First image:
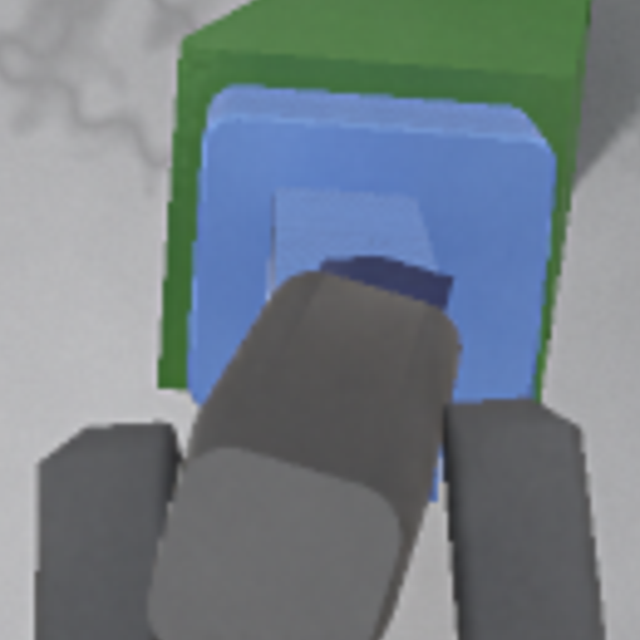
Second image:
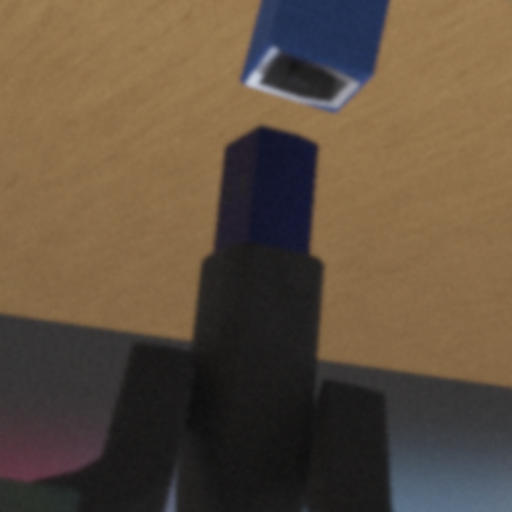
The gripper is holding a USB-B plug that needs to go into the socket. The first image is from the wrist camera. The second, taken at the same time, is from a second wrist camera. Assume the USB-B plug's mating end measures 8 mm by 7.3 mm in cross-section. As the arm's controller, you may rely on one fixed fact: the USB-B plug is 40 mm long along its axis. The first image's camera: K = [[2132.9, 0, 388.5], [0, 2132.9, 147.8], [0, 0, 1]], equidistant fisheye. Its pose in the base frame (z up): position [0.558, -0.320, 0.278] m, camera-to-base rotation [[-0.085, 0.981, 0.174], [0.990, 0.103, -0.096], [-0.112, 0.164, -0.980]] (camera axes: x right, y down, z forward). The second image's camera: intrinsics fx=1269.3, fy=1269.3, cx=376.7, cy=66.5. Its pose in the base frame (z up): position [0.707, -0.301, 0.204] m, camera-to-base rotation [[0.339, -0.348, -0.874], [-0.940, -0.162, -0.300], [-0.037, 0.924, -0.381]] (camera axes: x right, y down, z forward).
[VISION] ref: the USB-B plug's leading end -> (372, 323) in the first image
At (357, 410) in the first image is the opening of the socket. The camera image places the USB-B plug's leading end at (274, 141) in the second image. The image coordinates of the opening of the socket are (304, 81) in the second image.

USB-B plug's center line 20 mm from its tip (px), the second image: (255, 341)
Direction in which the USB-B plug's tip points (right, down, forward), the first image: [0.09, -0.16, 0.98]
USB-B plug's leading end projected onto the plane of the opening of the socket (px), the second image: (284, 102)
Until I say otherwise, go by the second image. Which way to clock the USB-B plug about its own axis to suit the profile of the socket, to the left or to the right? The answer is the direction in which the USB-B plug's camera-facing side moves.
Left
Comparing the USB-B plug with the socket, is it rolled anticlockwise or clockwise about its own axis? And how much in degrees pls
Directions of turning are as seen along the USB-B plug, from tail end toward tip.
11° clockwise
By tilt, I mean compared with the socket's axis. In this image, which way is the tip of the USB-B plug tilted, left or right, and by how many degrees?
Left, 8 degrees
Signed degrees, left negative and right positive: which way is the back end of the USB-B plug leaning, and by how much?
+8°
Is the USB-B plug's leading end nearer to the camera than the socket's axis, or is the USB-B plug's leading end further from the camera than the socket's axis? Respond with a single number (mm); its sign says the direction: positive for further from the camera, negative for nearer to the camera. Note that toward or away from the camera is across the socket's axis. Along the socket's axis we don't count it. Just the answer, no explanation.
6
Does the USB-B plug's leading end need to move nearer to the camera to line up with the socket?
Yes
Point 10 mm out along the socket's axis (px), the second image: (281, 175)
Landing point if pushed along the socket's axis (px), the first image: (369, 304)
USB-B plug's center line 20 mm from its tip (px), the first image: (331, 426)
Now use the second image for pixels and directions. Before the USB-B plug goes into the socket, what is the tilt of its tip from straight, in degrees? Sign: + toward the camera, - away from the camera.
+2°
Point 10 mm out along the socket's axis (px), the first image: (364, 464)
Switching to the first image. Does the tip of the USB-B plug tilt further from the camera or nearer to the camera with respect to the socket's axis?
Further
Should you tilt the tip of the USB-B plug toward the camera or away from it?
toward
